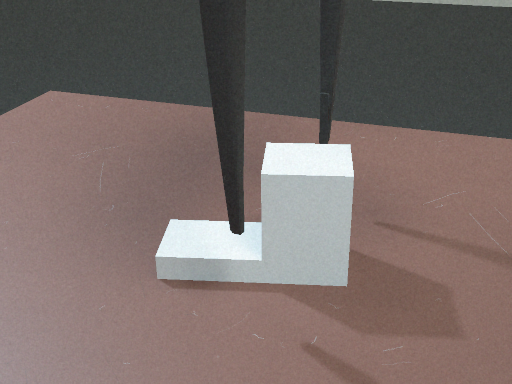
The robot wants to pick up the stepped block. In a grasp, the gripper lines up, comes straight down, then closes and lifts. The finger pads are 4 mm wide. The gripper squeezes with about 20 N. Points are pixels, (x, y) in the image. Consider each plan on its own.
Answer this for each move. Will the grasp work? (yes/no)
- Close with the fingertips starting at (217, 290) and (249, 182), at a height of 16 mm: no
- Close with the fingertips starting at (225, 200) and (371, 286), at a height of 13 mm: no
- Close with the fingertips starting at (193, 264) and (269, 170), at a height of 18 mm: no
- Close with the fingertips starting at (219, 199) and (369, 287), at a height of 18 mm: no
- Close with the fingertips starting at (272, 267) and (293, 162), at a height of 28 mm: yes
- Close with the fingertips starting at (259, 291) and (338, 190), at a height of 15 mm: yes
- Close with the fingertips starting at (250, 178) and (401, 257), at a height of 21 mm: no
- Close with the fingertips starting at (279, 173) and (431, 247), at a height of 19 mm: no
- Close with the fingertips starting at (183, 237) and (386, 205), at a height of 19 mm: yes
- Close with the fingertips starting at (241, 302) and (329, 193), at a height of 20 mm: yes
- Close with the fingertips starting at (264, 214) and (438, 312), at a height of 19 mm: no
